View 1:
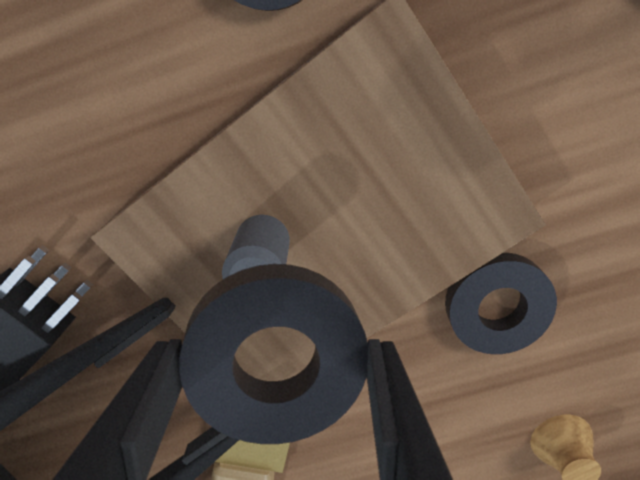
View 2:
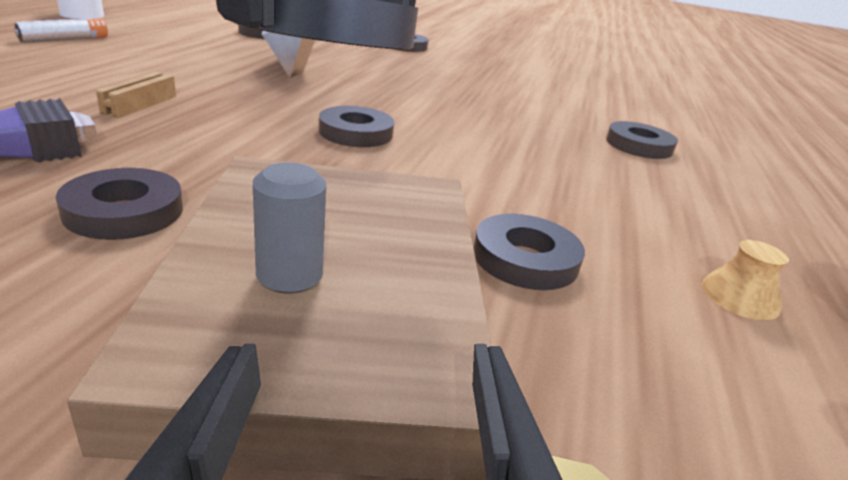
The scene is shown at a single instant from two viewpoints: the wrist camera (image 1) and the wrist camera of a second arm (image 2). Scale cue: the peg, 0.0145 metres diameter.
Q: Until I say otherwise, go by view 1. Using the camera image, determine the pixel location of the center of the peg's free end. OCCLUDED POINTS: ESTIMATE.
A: (252, 278)
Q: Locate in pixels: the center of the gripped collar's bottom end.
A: (274, 345)
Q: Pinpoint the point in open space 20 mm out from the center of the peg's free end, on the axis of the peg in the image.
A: (239, 323)
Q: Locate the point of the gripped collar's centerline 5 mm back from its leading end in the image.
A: (276, 359)
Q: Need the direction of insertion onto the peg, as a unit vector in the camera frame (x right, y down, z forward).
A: [0.00, -0.38, 0.92]
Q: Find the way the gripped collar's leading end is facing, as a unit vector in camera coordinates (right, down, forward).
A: [-0.13, -0.32, 0.94]
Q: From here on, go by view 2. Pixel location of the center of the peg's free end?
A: (290, 173)
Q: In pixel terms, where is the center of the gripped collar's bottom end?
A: (325, 35)
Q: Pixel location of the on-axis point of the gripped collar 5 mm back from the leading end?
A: (327, 5)
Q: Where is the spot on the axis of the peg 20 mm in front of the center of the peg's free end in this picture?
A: (290, 71)
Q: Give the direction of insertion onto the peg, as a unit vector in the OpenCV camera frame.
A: [-0.12, 0.85, 0.52]
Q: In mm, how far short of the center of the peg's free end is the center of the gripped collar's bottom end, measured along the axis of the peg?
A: 25.9 mm
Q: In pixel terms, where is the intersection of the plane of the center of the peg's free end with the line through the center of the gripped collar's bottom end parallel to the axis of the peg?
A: (320, 165)
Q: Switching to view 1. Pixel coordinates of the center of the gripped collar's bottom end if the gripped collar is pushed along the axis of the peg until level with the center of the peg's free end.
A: (284, 283)
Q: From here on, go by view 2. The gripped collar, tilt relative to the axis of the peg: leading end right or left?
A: left
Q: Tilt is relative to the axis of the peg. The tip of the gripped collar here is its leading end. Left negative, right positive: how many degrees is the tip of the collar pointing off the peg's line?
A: -3°
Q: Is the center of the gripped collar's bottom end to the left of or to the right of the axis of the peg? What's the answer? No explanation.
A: right
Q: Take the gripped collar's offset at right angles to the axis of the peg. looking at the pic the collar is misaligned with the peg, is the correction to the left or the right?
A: to the left
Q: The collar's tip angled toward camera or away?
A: toward
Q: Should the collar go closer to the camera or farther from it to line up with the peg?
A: Closer
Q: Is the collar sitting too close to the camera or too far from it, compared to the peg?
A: Too far
